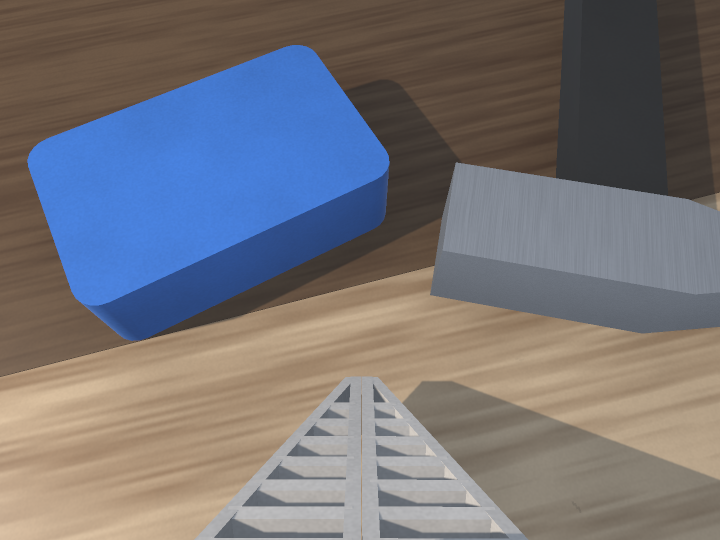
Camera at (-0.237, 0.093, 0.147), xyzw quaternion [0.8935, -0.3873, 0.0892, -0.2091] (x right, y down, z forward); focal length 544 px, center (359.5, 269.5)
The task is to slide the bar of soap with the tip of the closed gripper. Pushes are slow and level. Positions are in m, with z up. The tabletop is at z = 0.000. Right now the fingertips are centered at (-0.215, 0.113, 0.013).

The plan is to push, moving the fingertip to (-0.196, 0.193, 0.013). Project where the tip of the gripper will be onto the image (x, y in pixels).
(210, 173)

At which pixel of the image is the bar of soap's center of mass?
(219, 185)

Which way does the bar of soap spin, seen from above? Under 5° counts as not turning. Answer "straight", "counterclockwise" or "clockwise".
straight
